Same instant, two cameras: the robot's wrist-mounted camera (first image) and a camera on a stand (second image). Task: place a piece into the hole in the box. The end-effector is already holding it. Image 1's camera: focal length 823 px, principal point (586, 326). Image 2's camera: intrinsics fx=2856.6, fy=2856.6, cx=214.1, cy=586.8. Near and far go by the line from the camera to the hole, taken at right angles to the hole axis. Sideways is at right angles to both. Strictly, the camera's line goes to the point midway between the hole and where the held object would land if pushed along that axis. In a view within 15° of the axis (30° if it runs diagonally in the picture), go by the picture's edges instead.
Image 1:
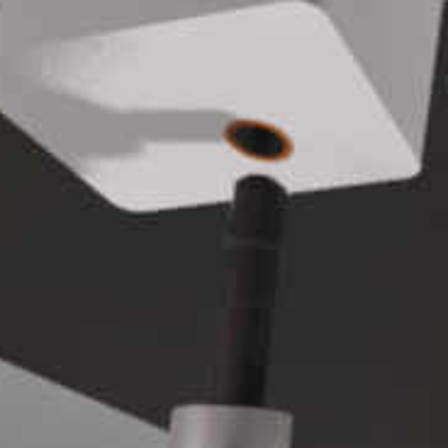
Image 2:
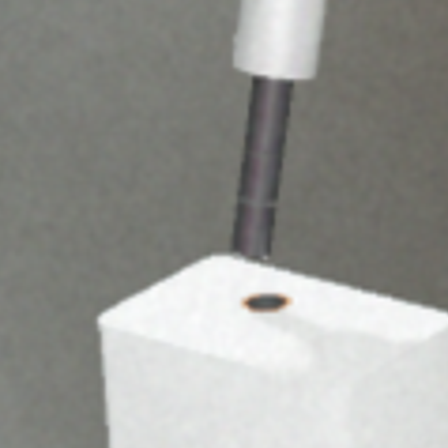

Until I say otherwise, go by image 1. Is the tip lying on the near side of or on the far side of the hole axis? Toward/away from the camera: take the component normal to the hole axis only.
near side

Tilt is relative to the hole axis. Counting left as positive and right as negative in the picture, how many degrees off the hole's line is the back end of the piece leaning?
-6°

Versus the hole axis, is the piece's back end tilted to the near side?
no

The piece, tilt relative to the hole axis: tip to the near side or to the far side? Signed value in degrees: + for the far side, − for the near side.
-12
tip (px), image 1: (261, 180)
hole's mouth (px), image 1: (259, 141)
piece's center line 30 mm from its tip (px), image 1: (234, 413)
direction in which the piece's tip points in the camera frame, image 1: [0.01, -0.97, 0.24]
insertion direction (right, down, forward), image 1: [0.02, -0.89, 0.46]
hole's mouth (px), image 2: (266, 302)
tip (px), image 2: (249, 257)
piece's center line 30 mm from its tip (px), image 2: (274, 69)
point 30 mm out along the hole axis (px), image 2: (257, 122)
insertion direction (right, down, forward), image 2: [0.05, 0.87, 0.49]
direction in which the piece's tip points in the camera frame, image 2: [-0.12, 0.93, 0.35]
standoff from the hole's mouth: 7 mm
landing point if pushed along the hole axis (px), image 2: (251, 300)
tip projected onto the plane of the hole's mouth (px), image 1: (272, 135)
